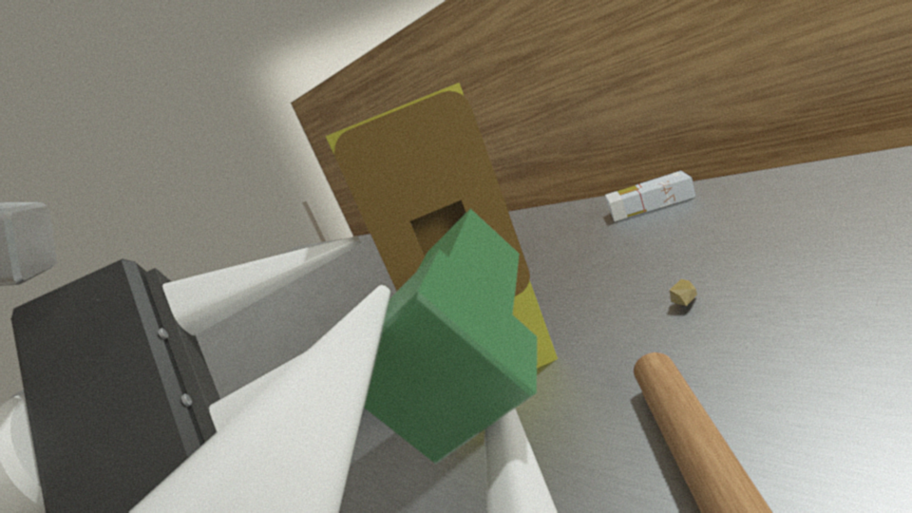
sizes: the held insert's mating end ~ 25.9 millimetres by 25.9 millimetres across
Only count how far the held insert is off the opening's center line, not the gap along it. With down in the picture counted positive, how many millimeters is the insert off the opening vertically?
-2.8 mm
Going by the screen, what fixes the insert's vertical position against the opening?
Bring it lower
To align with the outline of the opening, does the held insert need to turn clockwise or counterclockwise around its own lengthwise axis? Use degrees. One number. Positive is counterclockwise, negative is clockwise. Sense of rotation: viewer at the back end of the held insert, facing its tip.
-27
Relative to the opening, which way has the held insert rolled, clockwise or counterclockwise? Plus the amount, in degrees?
Counterclockwise, 27°
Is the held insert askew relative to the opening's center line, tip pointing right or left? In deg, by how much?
Right, 18°
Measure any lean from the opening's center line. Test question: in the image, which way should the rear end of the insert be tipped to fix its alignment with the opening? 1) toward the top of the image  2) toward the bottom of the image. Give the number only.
1
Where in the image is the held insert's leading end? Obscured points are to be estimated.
(472, 252)
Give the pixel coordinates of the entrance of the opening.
(445, 235)
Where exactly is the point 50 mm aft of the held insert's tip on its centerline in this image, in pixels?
(450, 319)
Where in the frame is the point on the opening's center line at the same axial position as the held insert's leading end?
(461, 259)
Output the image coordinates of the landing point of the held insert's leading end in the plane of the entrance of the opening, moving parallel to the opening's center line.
(455, 229)
